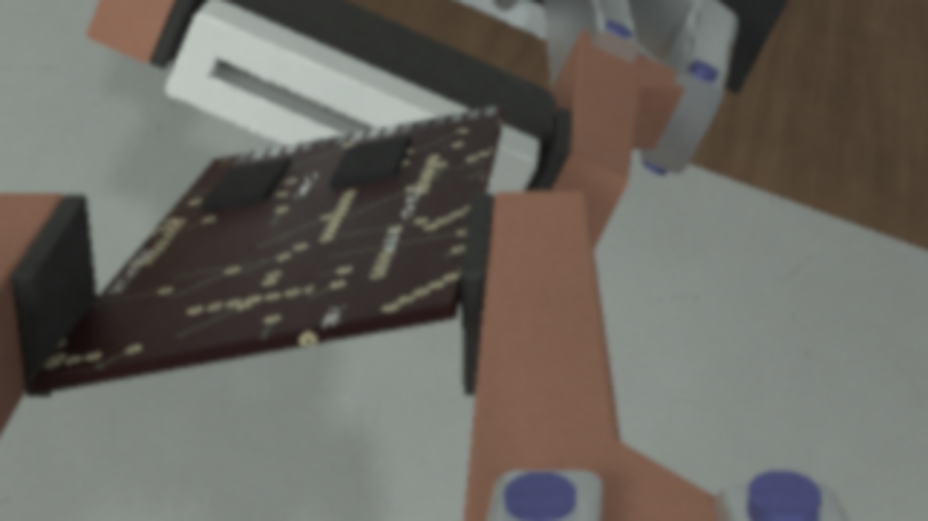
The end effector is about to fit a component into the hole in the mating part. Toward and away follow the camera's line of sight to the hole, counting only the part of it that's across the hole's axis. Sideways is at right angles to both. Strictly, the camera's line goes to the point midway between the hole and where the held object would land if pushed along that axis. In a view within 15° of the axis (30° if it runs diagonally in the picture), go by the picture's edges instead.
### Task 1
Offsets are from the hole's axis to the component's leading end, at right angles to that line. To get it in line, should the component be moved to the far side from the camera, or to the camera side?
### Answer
To the far side from the camera, 1.8 mm.
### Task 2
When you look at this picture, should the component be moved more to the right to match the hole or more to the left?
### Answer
left
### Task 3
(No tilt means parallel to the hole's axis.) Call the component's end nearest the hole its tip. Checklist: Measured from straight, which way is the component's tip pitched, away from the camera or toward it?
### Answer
The tip is pitched 6° away from the camera.
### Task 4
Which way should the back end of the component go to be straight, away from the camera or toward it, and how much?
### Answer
Away from the camera, 6 degrees.
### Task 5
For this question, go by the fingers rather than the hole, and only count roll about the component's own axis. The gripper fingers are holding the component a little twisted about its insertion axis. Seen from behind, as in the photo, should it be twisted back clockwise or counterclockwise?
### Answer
Clockwise
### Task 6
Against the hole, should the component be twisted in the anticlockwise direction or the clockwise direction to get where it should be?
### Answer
clockwise
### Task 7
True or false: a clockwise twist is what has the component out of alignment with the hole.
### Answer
False
